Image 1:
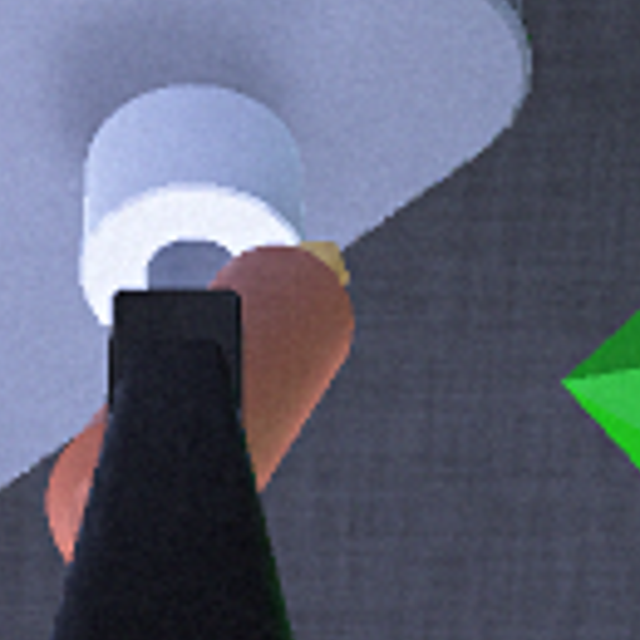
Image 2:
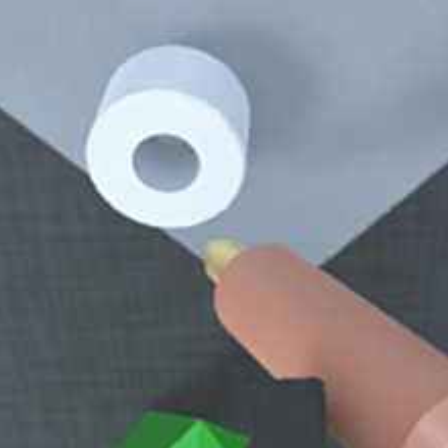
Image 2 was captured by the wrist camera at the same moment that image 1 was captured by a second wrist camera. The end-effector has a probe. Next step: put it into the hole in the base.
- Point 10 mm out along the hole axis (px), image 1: (193, 365)
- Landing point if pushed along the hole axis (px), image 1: (333, 243)
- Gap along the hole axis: 0.3 mm
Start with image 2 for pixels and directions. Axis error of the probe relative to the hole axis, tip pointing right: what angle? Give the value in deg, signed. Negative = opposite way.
-20
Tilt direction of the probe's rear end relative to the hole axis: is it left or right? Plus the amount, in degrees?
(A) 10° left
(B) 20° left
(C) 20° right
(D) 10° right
C
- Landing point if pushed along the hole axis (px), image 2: (205, 241)
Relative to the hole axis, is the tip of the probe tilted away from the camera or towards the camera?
Away
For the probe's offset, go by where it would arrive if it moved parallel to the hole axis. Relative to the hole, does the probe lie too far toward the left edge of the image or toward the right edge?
It lies too far toward the right edge.
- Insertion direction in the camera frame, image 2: [-0.03, -0.56, 0.83]
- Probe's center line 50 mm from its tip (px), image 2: (411, 415)
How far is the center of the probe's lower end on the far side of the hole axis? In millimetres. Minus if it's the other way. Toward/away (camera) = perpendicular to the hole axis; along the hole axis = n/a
10.0
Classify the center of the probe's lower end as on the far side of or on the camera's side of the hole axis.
Far side
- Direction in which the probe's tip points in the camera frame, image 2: [-0.44, -0.26, 0.86]
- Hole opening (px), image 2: (166, 163)
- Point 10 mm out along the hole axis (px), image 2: (155, 209)
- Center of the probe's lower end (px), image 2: (205, 243)
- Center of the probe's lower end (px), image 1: (333, 246)
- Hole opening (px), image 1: (194, 276)
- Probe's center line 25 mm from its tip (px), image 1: (262, 342)
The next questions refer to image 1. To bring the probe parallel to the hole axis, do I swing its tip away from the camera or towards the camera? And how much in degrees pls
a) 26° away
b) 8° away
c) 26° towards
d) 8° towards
c
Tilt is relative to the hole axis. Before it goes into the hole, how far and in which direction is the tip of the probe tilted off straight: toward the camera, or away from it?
26° away from the camera
